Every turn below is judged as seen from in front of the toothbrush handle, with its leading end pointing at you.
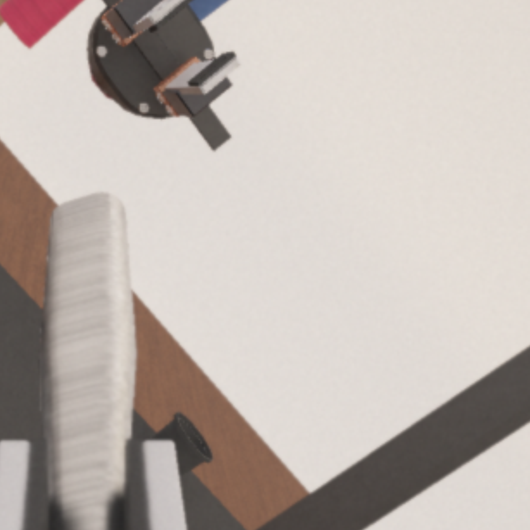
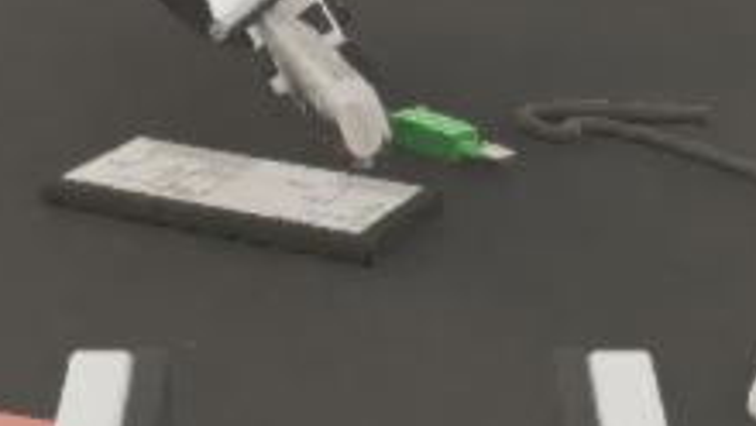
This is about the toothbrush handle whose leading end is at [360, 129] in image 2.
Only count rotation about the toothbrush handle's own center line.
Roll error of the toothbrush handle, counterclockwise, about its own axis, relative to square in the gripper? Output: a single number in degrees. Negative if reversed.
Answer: -18
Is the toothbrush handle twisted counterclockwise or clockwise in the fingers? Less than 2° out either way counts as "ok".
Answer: Clockwise
